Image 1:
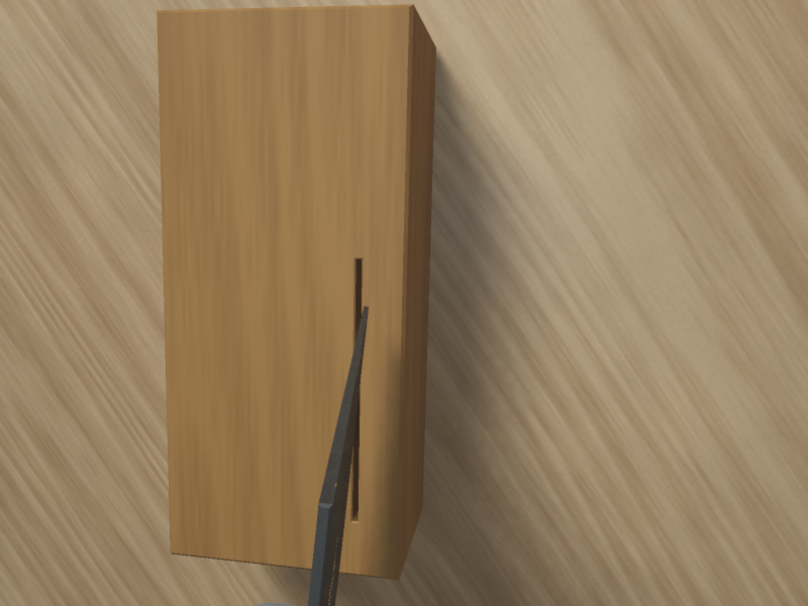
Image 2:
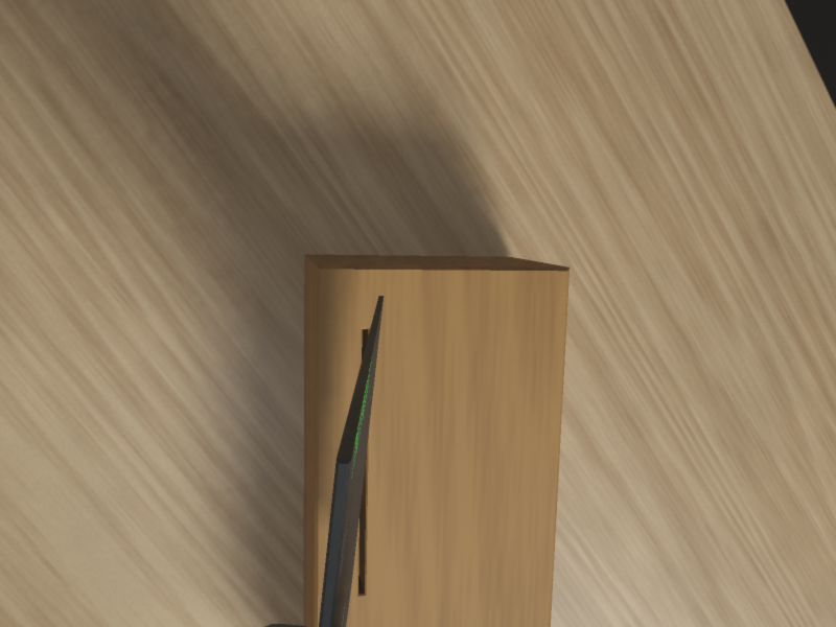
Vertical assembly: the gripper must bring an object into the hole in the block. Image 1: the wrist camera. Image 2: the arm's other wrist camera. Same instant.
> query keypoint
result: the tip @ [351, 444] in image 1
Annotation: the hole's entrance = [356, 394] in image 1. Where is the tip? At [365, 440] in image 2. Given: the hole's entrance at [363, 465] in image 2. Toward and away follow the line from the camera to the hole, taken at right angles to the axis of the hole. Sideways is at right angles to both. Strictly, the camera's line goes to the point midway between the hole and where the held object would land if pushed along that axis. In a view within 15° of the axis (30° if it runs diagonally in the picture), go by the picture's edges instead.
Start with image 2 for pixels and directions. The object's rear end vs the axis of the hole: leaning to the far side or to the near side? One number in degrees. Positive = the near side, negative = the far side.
4.3
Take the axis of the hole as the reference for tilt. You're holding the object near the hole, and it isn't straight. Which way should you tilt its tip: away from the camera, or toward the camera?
toward
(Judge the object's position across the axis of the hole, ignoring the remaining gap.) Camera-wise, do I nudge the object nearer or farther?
farther
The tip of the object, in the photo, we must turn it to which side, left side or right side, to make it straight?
left
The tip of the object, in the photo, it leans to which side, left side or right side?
right
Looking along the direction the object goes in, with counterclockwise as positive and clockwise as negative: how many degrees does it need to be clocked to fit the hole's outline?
5.3°
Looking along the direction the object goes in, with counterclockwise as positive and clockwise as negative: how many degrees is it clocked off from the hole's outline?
-5.3°
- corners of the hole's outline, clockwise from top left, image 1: [355, 265], [361, 265], [357, 517], [352, 516]
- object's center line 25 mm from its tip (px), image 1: [342, 500]
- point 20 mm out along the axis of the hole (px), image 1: [329, 424]
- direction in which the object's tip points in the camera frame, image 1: [-0.02, -0.14, 0.99]
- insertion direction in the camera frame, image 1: [0.17, -0.13, 0.98]
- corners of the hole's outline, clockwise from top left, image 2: [362, 334], [368, 334], [364, 589], [358, 589]
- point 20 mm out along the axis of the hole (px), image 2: [380, 506]
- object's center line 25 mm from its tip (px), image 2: [357, 493]
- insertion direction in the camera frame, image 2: [-0.22, -0.14, 0.97]
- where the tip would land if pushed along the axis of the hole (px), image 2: [359, 427]
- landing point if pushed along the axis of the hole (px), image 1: [360, 431]
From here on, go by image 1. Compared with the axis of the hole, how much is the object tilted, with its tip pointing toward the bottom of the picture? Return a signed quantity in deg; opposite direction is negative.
-0.2
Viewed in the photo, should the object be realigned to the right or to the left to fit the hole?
Left
